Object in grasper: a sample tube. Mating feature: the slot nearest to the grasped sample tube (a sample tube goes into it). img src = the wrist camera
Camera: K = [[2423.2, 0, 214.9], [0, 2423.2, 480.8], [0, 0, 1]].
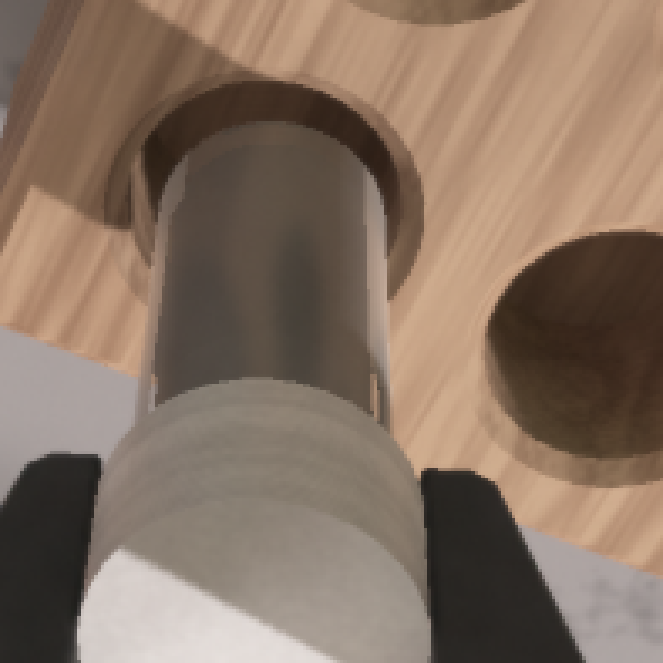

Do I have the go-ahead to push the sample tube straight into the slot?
Yes. It's lined up and straight, so slide it straight in.
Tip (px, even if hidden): [271, 217]
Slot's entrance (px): [263, 216]
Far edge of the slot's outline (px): [258, 335]
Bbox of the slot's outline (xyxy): [125, 89, 402, 335]
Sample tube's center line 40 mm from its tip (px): [257, 552]
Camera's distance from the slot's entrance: 17.3 cm
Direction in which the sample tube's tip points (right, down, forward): [0.04, -0.56, 0.82]
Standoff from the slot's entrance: 1 mm
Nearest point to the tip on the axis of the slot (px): [263, 225]
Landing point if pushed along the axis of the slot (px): [271, 208]
